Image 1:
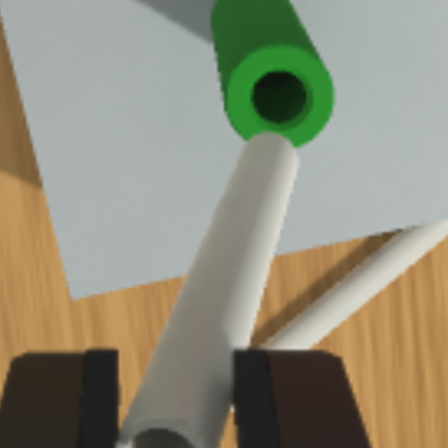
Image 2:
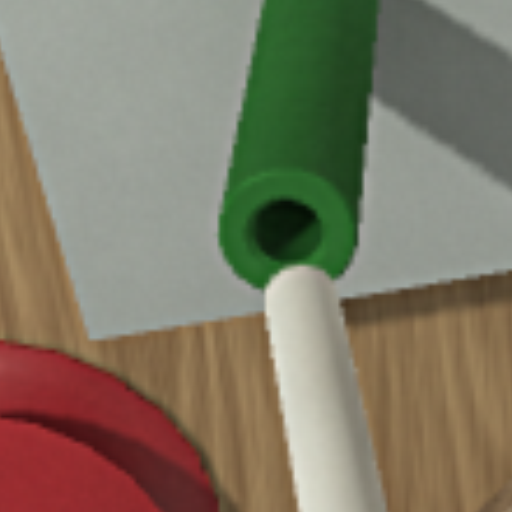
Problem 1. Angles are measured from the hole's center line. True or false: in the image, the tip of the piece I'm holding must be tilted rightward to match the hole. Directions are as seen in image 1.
False

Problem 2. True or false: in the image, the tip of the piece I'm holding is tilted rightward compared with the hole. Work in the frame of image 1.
True

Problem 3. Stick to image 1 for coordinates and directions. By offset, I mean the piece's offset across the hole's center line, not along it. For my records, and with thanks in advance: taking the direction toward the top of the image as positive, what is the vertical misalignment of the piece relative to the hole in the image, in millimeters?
-3 mm

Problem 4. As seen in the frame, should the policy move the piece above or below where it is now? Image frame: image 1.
Above

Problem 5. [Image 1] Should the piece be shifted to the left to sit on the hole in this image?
No

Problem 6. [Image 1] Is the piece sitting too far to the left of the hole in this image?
Yes

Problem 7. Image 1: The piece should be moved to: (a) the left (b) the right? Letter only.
b
